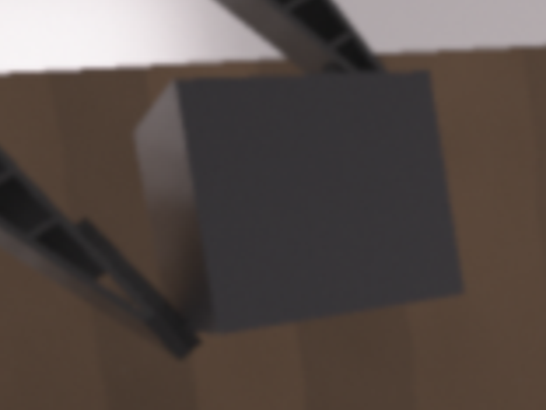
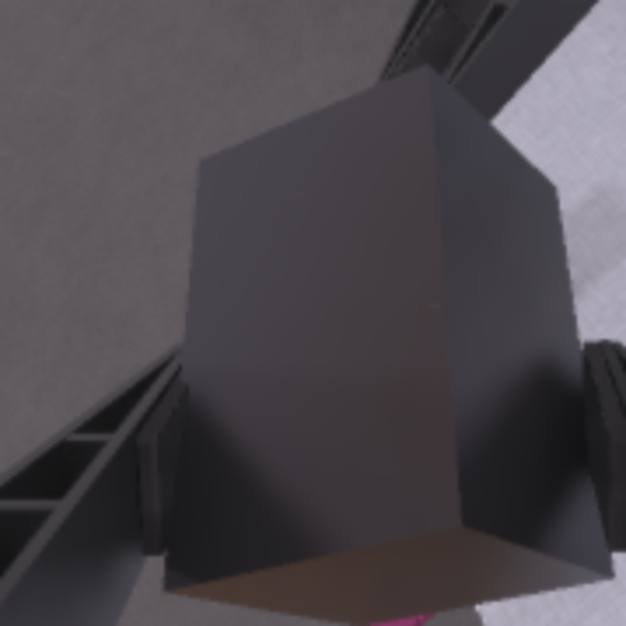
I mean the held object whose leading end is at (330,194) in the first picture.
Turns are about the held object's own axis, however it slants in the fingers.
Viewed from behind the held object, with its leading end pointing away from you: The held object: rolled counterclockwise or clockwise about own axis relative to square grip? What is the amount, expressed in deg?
Counterclockwise, 30 degrees
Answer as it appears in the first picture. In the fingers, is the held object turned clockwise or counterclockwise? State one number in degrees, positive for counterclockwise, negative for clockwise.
-30
